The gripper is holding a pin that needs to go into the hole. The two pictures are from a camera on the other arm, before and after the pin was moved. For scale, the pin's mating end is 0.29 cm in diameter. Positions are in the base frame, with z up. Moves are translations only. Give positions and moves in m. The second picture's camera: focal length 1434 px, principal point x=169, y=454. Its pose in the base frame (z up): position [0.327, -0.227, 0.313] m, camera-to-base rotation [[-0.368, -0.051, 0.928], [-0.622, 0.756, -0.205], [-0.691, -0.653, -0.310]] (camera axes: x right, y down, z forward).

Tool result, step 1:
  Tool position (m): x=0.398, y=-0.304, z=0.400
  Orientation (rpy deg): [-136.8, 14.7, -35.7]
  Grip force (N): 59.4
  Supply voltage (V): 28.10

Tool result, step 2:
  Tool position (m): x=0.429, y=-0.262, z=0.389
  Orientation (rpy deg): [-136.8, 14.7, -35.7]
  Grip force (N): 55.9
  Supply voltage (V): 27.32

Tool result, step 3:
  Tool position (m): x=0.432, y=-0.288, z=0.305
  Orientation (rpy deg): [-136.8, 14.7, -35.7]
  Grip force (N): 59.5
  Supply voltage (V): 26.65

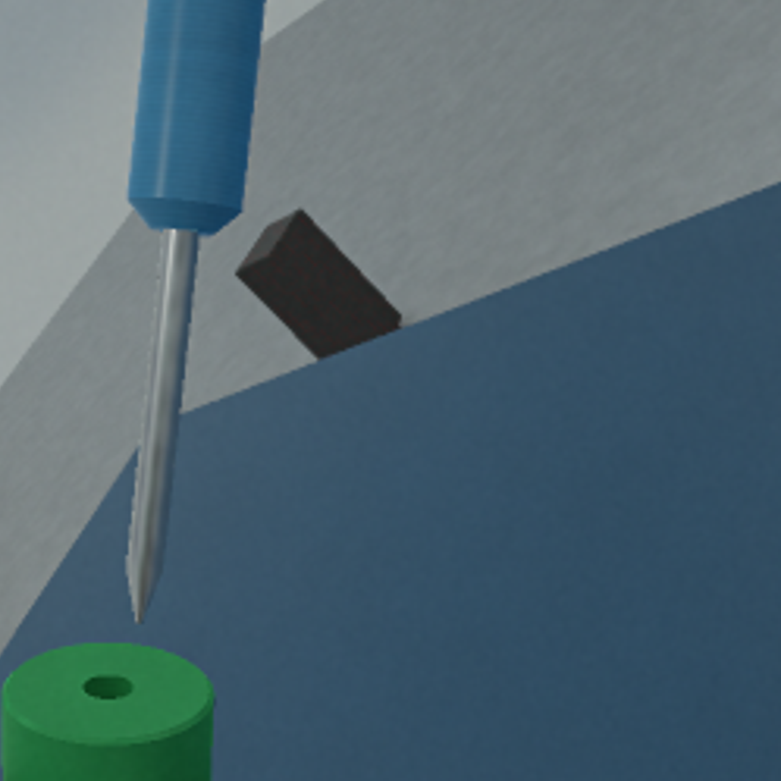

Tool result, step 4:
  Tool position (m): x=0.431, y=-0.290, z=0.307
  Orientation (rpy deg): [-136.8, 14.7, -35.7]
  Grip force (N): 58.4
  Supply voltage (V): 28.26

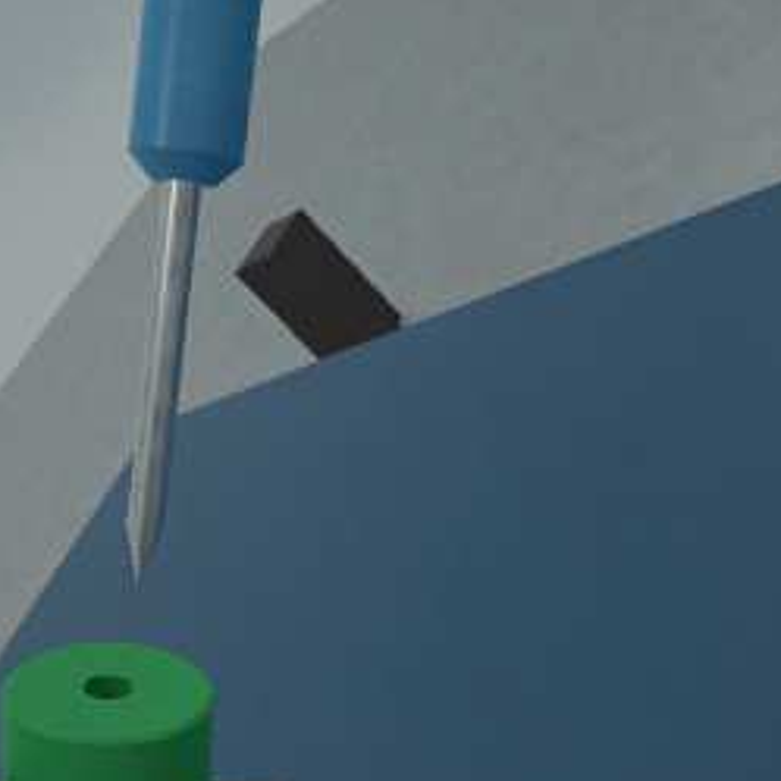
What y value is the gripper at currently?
-0.290 m
